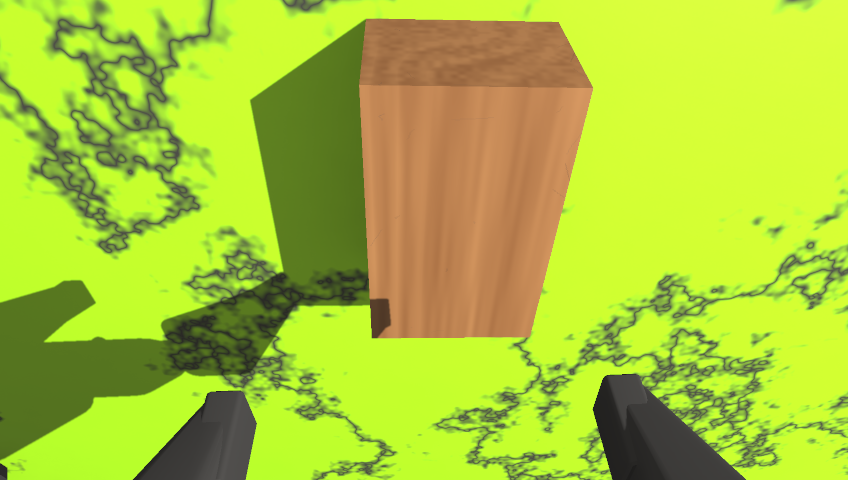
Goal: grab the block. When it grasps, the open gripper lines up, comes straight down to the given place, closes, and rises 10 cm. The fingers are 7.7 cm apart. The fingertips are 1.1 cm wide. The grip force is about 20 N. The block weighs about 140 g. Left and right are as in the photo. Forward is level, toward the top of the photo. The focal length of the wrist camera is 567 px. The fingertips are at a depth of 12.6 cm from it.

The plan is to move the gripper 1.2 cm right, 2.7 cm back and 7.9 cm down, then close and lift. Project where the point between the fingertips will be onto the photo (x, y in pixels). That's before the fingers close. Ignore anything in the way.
(449, 244)

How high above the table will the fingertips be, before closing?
2.1 cm

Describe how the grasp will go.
It's held firmly, and lifts cleanly.
